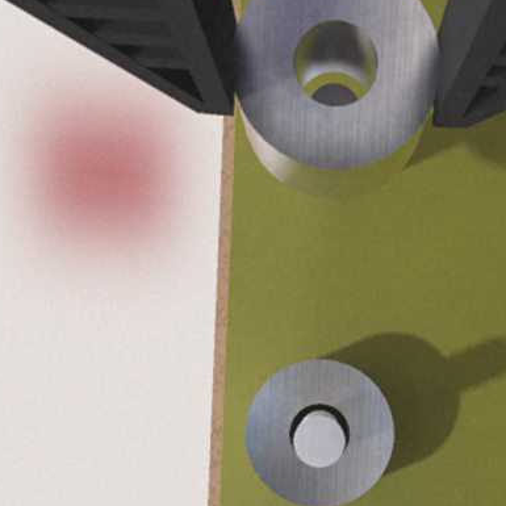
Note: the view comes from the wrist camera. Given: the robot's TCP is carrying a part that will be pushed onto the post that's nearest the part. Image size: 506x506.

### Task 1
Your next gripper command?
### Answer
It's lined up and straight, so push it straight on.
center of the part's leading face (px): [333, 108]
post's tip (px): [333, 109]
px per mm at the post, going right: 6.7
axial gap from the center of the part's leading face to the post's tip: 1.0 mm
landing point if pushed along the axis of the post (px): [333, 110]
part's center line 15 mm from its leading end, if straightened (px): [335, 78]
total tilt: 0°
